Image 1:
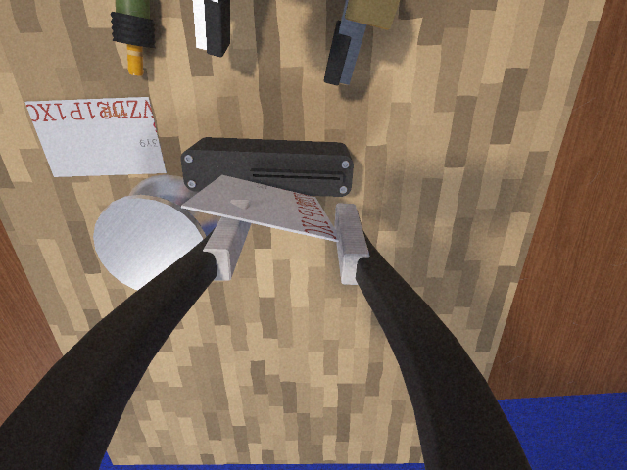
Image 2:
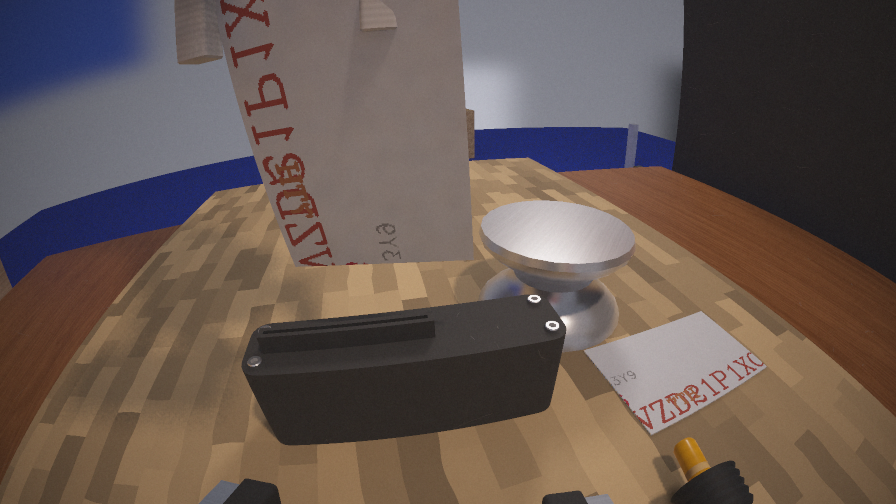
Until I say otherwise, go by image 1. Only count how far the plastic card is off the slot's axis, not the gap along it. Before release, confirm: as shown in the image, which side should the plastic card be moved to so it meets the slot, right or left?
Right

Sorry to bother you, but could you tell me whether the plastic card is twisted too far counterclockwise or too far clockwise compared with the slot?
Clockwise

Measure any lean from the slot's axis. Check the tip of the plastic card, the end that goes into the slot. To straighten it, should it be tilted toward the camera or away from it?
Toward the camera

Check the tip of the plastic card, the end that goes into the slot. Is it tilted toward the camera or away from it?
Away from it

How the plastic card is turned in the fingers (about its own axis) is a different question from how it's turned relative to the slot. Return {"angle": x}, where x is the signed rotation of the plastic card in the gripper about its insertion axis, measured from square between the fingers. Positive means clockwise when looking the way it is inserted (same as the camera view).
{"angle": 12}

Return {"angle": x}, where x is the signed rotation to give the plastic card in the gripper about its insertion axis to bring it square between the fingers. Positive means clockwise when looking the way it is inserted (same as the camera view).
{"angle": -12}

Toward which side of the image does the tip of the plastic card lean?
Left

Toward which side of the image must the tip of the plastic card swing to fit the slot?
Right

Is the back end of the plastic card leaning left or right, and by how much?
Right, 3°
